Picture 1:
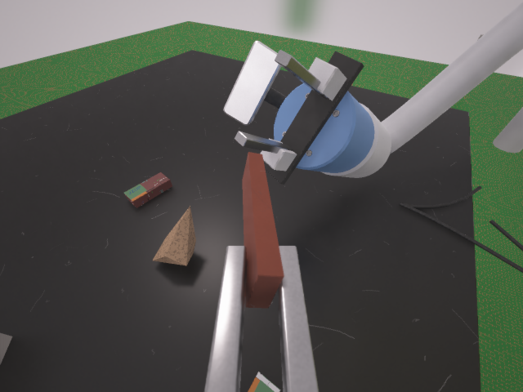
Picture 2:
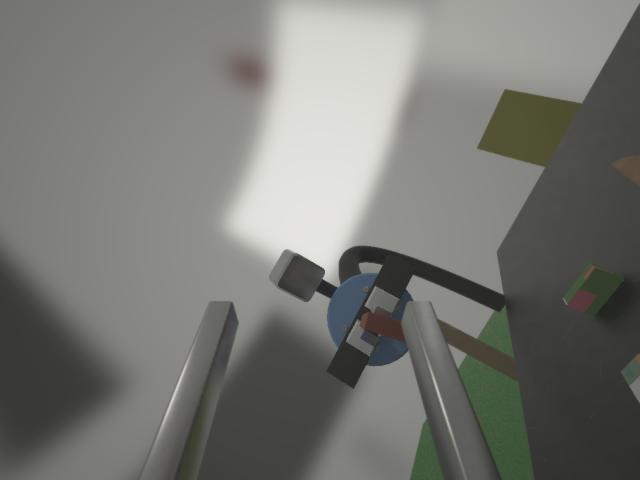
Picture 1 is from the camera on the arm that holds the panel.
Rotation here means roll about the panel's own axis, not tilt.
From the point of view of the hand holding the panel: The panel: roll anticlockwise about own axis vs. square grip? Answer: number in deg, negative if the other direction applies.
-13

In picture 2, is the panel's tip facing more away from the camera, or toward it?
toward

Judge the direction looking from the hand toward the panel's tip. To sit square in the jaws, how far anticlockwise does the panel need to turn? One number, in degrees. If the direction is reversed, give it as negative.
+13

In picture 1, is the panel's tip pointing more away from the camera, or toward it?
away
